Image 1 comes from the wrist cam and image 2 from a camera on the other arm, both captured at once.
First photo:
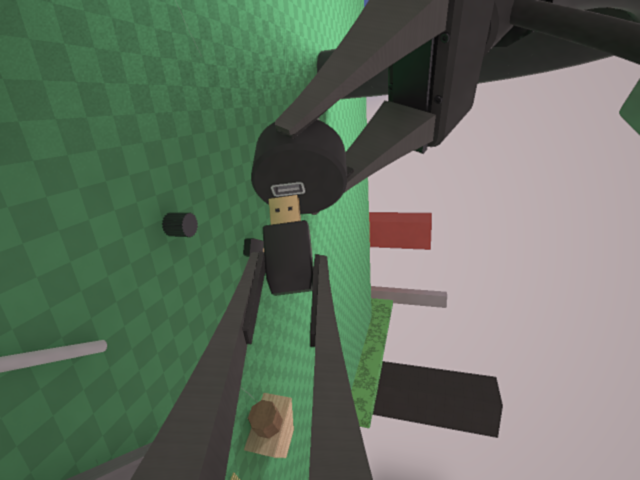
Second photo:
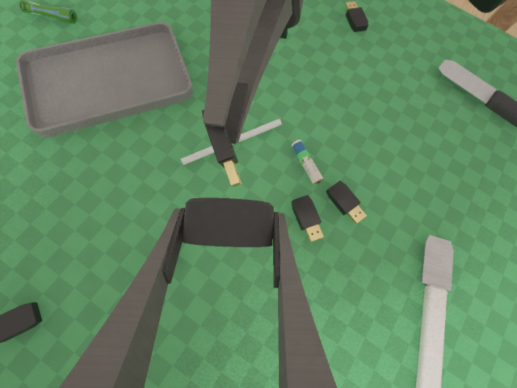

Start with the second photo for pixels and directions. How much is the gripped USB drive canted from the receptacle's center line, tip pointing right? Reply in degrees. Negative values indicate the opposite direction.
+22

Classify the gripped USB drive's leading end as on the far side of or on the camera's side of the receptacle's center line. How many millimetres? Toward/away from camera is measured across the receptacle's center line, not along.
far side, 0.1 mm

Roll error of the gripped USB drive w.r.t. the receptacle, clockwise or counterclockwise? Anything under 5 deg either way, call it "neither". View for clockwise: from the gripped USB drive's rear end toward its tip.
neither

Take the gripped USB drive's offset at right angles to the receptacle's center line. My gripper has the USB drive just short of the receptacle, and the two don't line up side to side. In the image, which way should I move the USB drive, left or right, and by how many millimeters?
Left, 3.9 mm

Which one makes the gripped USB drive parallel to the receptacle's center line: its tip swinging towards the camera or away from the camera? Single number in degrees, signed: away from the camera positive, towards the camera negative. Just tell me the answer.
-1

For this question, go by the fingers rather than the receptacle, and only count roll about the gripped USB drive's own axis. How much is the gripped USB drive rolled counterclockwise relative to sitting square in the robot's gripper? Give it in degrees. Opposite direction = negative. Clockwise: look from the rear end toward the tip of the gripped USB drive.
+6
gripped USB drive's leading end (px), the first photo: [283, 198]
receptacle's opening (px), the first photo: [288, 189]
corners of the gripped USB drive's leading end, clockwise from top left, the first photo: [268, 198], [296, 194], [298, 198], [270, 202]
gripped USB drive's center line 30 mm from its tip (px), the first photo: [290, 268]
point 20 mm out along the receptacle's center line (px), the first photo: [285, 224]
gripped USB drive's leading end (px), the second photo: [236, 185]
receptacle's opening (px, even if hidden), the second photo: [228, 202]
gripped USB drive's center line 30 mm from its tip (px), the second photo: [217, 130]
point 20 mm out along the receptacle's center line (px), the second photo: [230, 163]
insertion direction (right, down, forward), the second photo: [-0.04, 0.99, -0.11]
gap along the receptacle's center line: 9.1 mm
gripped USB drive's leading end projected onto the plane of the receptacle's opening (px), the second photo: [235, 203]
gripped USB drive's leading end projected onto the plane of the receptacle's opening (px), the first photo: [285, 183]
